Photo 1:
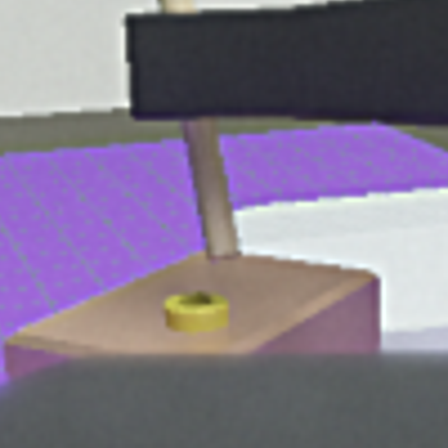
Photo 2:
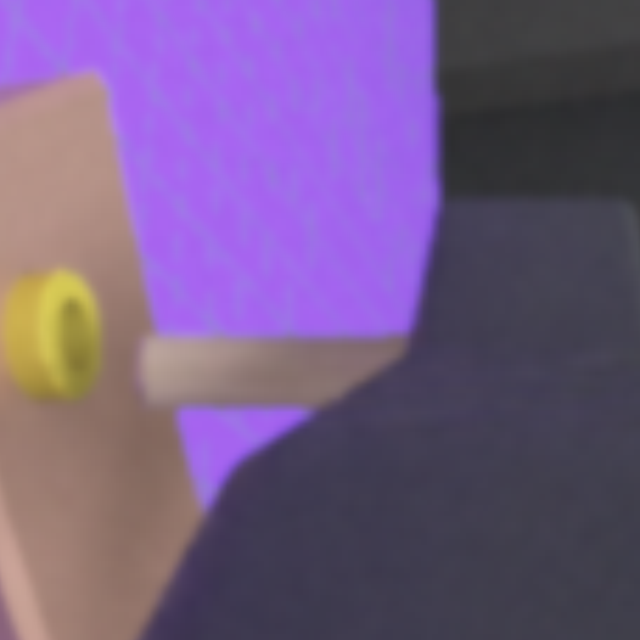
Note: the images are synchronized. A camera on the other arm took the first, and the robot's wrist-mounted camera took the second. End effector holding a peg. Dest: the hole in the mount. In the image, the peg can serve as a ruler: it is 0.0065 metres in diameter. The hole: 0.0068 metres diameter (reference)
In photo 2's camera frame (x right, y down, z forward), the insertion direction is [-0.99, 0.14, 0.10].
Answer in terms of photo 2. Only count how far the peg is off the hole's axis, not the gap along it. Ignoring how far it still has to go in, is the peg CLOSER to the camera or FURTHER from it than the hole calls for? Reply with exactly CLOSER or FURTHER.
CLOSER
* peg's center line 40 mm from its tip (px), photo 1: (183, 38)
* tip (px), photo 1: (224, 259)
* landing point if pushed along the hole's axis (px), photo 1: (227, 302)
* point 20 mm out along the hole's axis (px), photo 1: (188, 195)
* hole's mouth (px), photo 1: (195, 301)
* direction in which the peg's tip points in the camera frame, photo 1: [0.17, 0.97, 0.14]
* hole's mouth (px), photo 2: (75, 334)
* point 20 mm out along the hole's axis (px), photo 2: (278, 316)

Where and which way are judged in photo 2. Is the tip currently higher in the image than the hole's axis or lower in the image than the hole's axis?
lower

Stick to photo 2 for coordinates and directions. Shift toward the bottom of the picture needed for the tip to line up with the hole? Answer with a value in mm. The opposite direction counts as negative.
-4
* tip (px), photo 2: (137, 371)

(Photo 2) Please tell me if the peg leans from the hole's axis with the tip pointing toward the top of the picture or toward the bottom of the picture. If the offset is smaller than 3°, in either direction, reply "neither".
up

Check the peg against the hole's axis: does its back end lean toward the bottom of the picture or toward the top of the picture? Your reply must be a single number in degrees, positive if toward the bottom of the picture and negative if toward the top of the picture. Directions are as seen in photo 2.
5

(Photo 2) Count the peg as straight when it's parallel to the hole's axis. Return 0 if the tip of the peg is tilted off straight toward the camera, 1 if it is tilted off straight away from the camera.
0

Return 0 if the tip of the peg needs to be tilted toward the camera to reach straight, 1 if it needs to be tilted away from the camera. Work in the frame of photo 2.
1
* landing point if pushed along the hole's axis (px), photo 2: (54, 377)
